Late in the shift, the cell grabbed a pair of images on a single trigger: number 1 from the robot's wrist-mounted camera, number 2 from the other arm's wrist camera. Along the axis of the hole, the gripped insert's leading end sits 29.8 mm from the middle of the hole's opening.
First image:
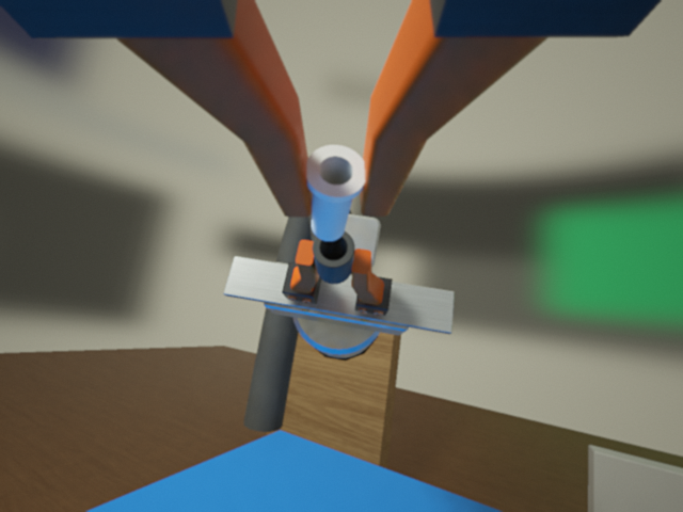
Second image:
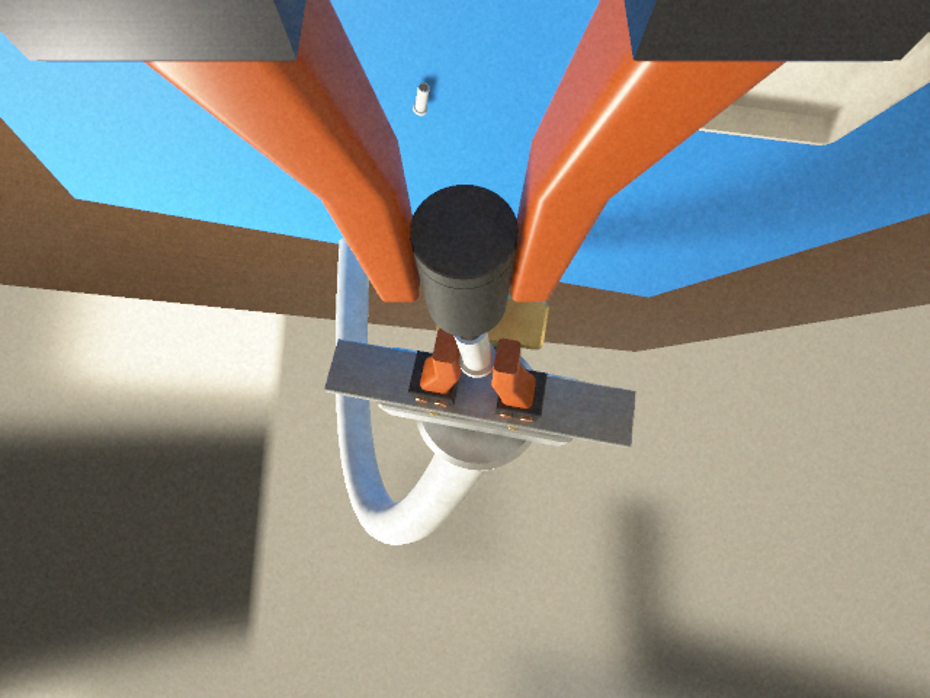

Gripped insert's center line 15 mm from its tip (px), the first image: [332, 195]
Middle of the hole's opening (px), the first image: [333, 247]
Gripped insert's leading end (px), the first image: [328, 225]
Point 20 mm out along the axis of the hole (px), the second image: [468, 335]

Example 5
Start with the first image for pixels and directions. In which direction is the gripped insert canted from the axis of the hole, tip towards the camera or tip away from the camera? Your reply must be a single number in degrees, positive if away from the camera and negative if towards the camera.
-1.1

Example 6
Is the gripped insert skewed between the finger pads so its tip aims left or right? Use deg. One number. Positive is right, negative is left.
-5.0
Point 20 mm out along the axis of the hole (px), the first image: [332, 223]
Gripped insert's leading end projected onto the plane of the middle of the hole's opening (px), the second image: [467, 275]
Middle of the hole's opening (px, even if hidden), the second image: [467, 300]

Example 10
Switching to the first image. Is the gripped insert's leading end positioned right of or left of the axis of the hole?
Left
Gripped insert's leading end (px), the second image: [469, 328]
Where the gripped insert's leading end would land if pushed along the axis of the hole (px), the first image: [331, 261]

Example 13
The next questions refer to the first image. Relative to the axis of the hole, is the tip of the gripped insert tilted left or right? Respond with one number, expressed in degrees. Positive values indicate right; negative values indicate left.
-5.4
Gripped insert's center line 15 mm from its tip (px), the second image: [474, 348]

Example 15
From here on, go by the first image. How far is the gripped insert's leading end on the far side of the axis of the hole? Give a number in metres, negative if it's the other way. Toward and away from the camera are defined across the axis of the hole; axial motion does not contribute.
-0.0051

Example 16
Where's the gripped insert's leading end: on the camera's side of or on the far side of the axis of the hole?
Camera's side

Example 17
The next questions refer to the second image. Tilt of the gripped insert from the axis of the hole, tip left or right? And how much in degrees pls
4.9° left

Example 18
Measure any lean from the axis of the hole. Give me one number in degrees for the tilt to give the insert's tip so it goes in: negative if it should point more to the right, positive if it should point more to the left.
-4.9°
